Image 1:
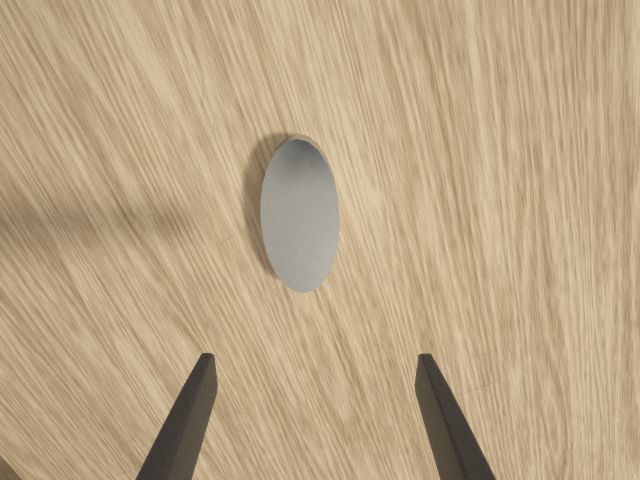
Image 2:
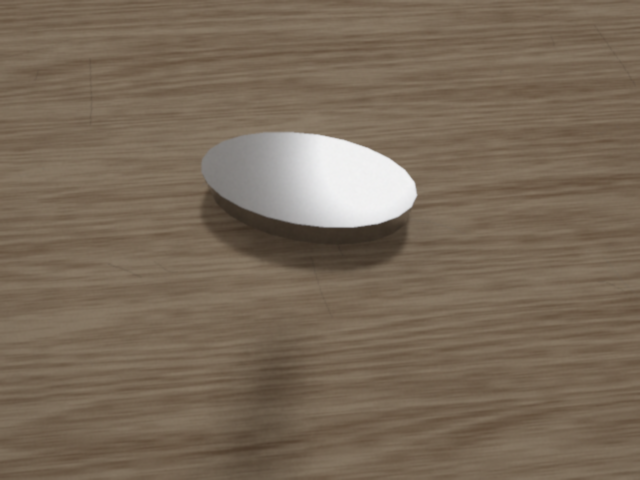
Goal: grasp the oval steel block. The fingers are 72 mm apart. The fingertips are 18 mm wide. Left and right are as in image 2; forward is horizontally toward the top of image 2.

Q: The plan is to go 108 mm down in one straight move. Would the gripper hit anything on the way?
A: No.
